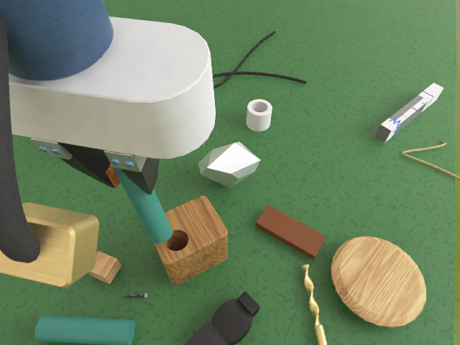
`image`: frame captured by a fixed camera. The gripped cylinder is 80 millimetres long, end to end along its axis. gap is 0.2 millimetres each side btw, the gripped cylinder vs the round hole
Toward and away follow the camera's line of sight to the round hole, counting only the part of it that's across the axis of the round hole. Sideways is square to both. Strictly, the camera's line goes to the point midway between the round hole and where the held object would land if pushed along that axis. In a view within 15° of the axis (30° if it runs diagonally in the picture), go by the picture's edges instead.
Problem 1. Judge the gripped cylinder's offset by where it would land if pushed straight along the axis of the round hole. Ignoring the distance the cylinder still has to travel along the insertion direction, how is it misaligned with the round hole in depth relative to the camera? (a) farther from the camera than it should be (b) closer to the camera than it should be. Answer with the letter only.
a
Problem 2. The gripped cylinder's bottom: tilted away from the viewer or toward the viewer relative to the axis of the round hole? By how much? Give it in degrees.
20 degrees toward
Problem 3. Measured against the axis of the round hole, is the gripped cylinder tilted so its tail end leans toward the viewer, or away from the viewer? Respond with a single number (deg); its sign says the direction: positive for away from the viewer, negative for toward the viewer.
20
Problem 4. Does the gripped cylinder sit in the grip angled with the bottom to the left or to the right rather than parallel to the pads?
Right
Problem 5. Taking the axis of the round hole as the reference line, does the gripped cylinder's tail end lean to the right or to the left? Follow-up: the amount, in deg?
6 degrees left
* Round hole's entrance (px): (176, 240)
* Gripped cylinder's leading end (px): (161, 234)
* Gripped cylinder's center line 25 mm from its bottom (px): (151, 214)
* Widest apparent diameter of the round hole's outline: 24 px
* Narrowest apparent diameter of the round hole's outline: 21 px
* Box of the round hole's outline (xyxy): [165, 229, 188, 251]
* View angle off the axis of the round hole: 28 degrees
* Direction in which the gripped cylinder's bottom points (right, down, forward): [0.22, 0.79, 0.56]
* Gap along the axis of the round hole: 3.7 mm
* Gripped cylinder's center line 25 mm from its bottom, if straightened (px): (156, 220)
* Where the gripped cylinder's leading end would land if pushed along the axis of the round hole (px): (162, 236)
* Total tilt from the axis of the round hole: 20 degrees
